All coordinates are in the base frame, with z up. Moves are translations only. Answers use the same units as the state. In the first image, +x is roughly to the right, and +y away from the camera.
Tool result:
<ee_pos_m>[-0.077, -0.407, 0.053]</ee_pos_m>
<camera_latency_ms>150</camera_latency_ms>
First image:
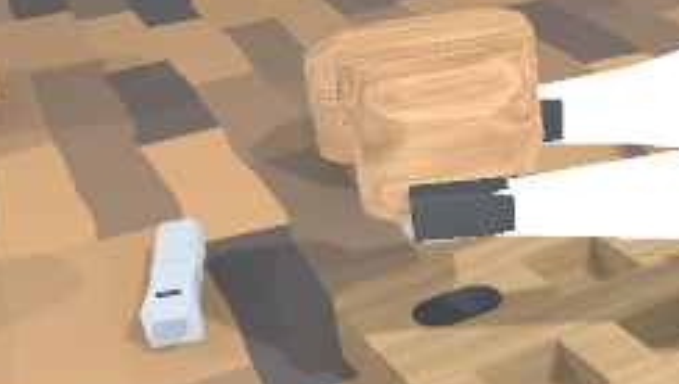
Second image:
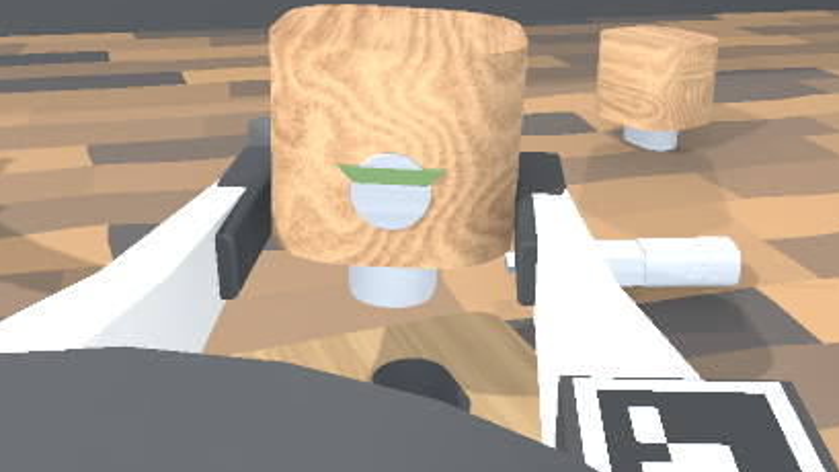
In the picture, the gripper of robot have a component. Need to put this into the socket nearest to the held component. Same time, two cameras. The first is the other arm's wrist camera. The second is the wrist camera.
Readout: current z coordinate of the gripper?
0.053

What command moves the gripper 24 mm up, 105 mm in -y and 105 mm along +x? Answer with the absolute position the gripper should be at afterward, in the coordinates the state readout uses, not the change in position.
[0.028, -0.512, 0.077]
